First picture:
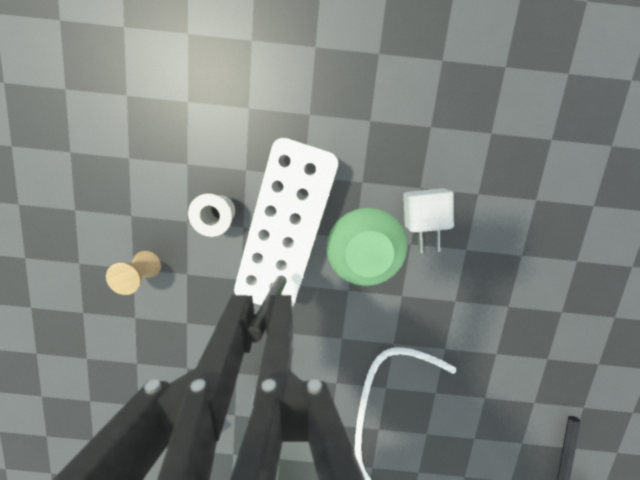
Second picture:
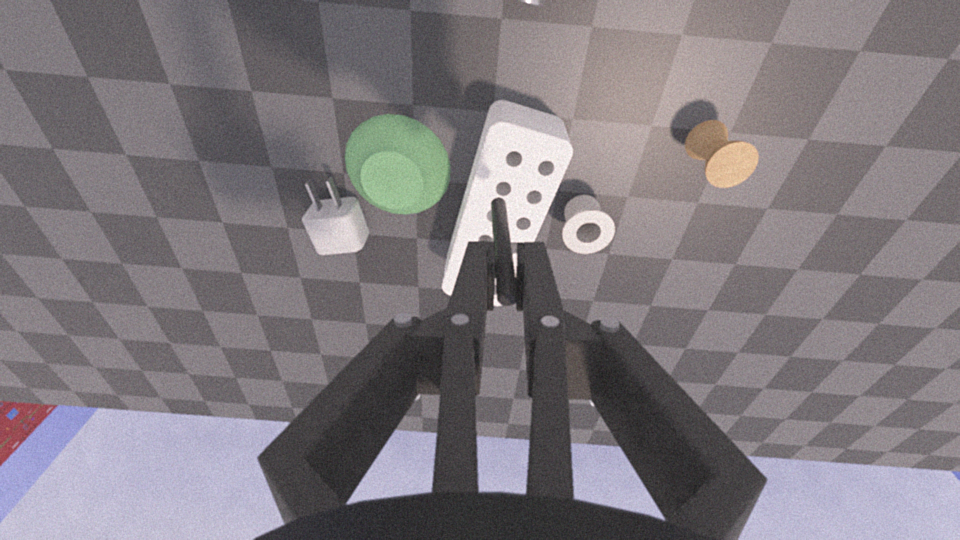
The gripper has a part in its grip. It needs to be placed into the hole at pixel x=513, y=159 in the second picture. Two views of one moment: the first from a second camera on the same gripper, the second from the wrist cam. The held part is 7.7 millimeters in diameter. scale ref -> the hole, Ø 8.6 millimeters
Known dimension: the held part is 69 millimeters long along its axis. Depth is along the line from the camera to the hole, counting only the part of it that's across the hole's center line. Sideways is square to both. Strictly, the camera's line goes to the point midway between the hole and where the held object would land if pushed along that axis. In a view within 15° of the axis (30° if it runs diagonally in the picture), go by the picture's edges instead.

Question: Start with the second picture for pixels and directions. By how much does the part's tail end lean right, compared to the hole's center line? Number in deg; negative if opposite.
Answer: 3.0
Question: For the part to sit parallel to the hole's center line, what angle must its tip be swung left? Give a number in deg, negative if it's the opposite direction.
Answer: -3.0
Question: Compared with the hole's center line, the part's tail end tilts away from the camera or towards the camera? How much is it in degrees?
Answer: away, 0.3°
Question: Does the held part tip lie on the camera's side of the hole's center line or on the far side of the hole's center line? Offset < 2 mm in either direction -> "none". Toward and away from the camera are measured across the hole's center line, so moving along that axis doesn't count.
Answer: far side
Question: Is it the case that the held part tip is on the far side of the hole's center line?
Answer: yes
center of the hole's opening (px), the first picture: (274, 287)
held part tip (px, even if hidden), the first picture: (281, 280)
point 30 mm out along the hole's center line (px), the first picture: (267, 305)
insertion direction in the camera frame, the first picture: [0.02, -0.25, 0.97]
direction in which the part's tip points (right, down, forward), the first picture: [0.07, -0.24, 0.97]
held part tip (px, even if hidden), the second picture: (498, 203)
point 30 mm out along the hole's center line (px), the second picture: (515, 187)
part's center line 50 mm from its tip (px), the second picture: (504, 267)
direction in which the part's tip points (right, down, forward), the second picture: [-0.01, -0.64, 0.77]
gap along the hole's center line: 0.0205 m
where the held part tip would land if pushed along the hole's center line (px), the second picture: (498, 183)
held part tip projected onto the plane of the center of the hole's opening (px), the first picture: (285, 269)
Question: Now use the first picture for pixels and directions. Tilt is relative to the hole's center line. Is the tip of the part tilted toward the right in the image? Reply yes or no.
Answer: yes
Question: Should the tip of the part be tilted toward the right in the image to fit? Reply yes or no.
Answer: no
